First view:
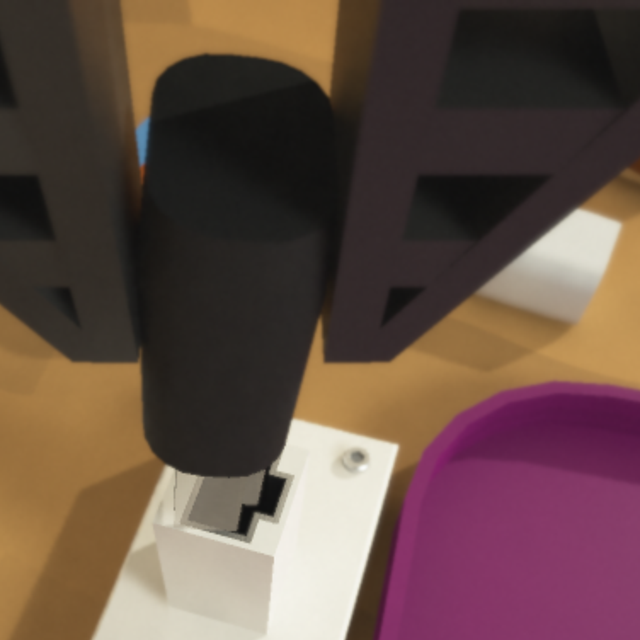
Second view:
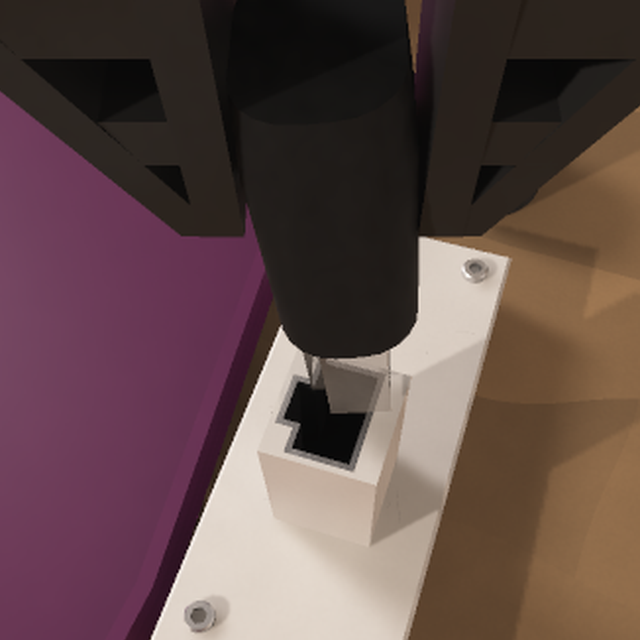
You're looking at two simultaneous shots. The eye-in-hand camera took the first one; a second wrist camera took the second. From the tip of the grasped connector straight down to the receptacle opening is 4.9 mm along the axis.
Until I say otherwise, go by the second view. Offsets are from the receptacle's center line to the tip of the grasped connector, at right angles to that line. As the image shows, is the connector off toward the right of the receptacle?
Yes
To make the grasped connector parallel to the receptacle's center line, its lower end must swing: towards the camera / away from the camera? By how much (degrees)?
away, 1.5 deg
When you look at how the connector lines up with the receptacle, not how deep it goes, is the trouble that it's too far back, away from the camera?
Yes
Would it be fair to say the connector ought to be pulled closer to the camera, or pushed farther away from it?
pulled
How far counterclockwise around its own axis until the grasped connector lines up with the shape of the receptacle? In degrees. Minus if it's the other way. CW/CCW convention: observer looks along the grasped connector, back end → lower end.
-17.5
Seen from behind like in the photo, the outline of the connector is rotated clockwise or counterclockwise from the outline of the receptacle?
counterclockwise
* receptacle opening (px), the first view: (232, 485)
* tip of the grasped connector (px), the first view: (206, 483)
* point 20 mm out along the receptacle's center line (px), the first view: (231, 363)
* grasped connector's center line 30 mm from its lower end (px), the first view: (230, 259)
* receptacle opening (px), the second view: (335, 412)
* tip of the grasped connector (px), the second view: (360, 368)
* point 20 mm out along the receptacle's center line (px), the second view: (334, 309)
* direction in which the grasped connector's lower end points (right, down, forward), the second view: [0.10, 0.42, 0.90]
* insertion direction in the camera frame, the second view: [0.00, 0.40, 0.92]
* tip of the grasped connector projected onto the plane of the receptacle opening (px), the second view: (359, 390)
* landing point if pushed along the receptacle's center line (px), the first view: (207, 507)
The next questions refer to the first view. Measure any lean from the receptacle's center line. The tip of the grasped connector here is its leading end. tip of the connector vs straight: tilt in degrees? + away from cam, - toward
+1.8°
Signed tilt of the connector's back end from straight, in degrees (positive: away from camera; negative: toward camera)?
-1.8°
